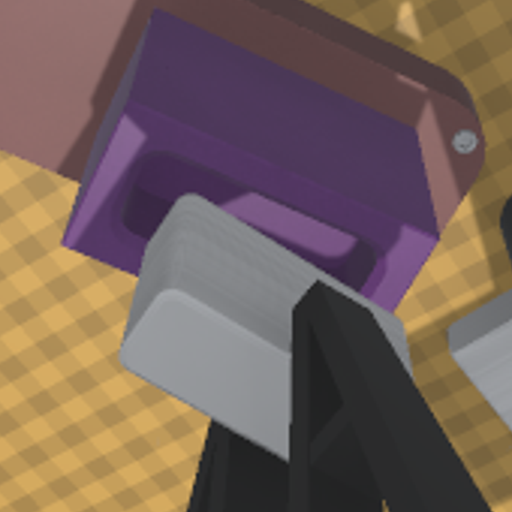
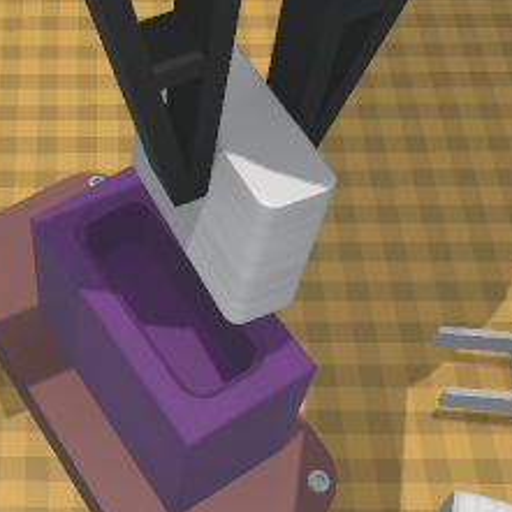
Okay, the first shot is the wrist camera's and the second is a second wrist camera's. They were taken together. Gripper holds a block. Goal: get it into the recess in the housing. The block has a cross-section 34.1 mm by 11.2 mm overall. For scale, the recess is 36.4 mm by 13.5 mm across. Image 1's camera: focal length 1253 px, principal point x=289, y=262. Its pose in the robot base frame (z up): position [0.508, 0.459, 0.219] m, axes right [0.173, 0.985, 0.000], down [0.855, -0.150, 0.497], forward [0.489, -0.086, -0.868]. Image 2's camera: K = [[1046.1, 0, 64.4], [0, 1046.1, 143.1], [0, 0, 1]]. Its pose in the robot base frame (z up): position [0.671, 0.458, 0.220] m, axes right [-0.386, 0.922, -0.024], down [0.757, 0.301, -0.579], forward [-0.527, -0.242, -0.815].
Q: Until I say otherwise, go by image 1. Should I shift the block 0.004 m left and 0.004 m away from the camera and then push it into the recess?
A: Not yet. Swing the block's tail end 6 deg away from the camera, pivoting on its leading end. Twist it 8 deg counterclockwise, as seen from its tail end. Then make that move, and slide it straight in.
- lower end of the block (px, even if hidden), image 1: x=276, y=289
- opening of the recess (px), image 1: x=249, y=243
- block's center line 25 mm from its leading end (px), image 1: x=275, y=386
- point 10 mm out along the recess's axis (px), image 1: x=247, y=279
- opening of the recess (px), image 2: x=166, y=288
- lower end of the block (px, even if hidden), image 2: x=207, y=227
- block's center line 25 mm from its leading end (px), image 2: x=232, y=118
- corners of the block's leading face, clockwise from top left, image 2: x=132, y=159, x=185, y=142, x=290, y=302, x=232, y=324
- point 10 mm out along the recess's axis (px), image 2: x=170, y=258
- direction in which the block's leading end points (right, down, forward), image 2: [-0.03, 0.64, 0.76]
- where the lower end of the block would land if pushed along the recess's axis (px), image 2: x=197, y=283
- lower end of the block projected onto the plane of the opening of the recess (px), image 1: x=278, y=222
